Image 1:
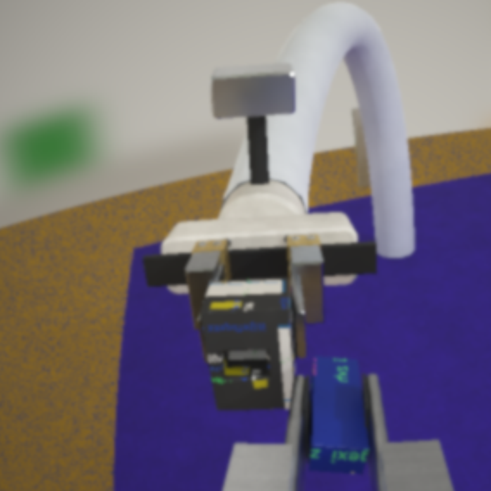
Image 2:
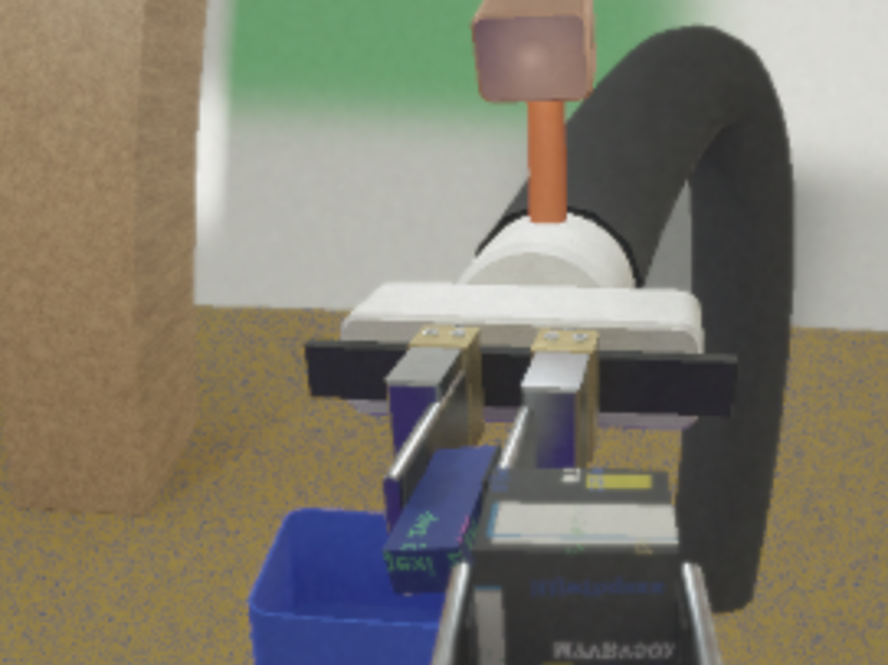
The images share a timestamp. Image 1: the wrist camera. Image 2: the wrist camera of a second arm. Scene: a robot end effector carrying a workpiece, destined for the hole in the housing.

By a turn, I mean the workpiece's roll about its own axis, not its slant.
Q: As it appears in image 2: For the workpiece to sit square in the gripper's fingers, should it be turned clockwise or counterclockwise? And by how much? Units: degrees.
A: clockwise, 8°
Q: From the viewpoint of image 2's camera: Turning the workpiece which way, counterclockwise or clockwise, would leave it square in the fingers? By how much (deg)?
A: clockwise, 8°
